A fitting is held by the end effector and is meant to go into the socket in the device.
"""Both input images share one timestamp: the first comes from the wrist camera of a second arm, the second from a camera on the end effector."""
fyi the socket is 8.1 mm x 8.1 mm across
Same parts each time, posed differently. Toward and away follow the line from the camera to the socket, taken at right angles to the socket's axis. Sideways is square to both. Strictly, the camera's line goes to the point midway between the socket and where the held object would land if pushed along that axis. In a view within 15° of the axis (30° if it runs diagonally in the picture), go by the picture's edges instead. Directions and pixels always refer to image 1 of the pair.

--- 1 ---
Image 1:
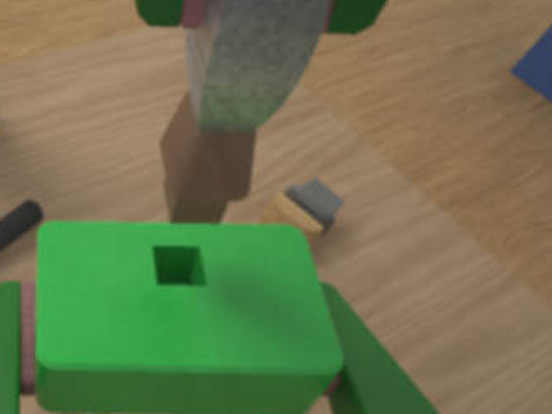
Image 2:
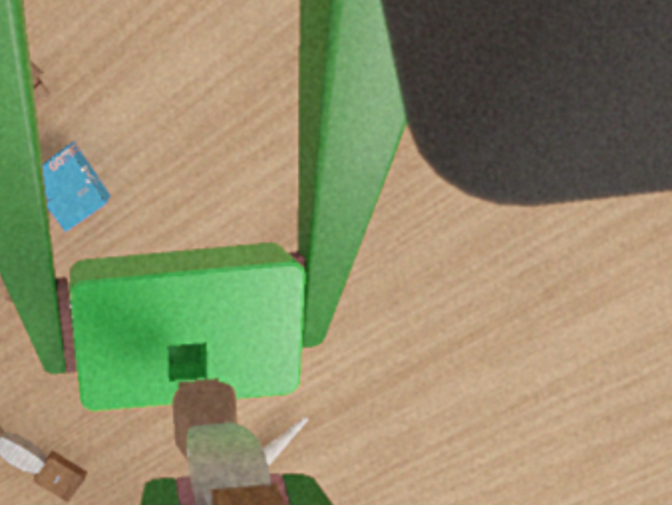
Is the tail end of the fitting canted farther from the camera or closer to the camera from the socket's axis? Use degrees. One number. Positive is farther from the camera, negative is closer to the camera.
+1
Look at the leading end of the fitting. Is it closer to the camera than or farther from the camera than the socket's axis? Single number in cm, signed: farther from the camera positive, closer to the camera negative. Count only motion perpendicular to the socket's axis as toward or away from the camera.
+0.18
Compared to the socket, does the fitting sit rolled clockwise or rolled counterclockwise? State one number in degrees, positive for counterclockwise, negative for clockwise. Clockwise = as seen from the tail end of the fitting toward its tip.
+1
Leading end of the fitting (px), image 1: (190, 205)
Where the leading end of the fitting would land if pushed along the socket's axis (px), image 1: (176, 256)

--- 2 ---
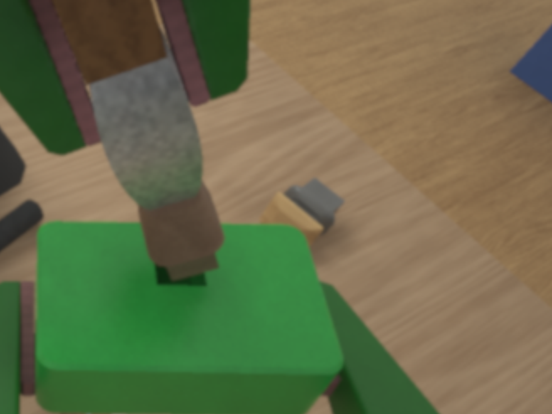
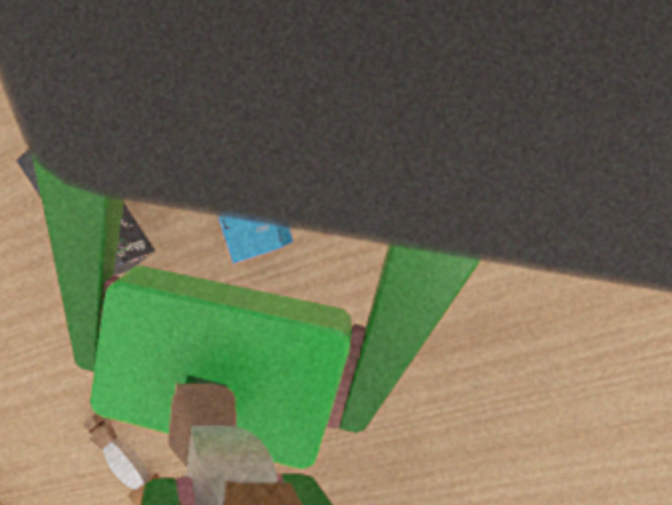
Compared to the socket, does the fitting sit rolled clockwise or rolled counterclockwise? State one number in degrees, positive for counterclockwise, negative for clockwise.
+5
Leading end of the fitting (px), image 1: (190, 256)
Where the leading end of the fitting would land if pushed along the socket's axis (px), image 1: (187, 265)

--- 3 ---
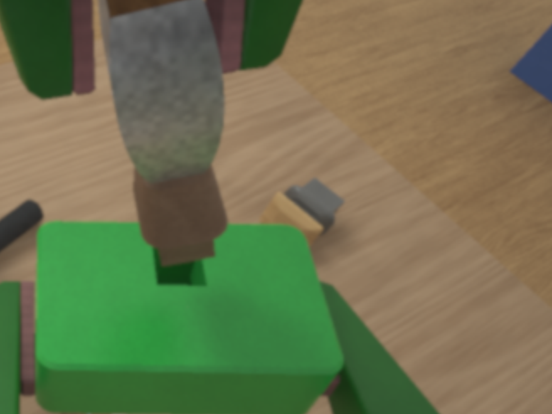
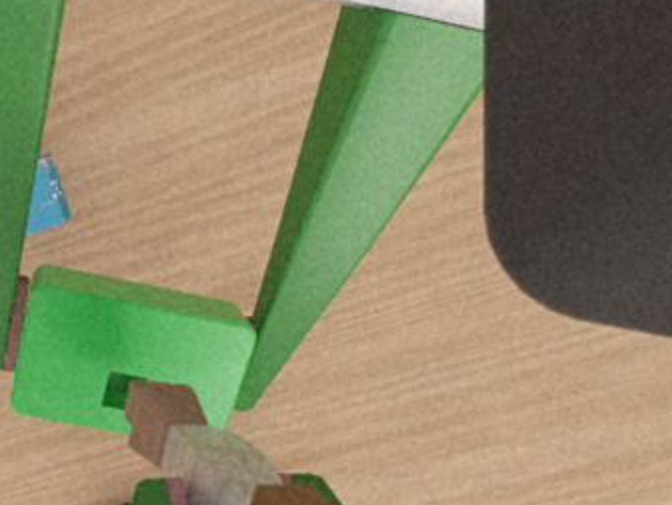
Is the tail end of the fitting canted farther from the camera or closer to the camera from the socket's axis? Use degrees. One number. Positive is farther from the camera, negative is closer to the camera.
-6
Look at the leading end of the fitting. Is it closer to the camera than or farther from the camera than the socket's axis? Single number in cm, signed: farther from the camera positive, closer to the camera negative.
-0.50
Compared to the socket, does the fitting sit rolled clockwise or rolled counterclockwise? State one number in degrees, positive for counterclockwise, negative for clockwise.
+3
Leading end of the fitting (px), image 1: (183, 241)
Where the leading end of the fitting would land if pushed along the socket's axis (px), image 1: (170, 288)

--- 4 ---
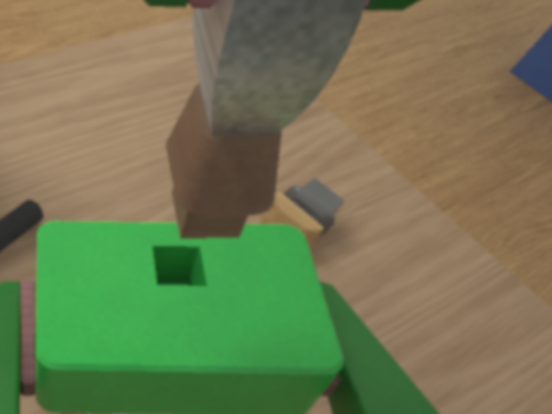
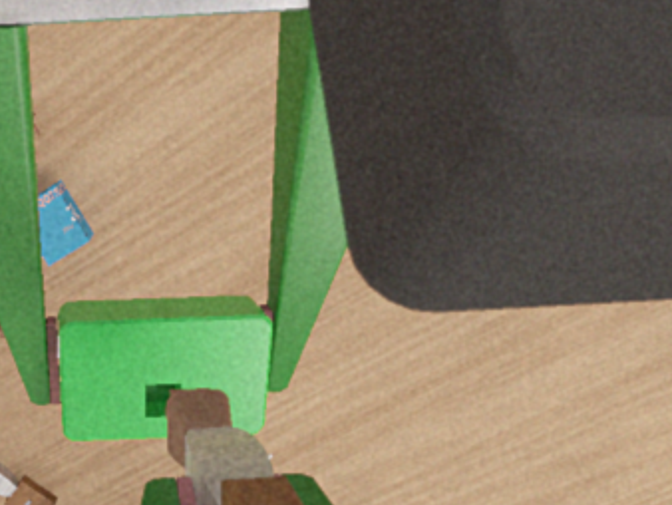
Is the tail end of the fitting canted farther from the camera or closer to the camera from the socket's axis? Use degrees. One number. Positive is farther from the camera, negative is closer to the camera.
-1
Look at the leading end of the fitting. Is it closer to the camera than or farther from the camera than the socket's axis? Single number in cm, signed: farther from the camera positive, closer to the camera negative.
-0.91
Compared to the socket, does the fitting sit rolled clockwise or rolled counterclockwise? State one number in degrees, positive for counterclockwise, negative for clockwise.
+2
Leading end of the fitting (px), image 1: (204, 216)
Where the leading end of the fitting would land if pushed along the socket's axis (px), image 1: (174, 311)
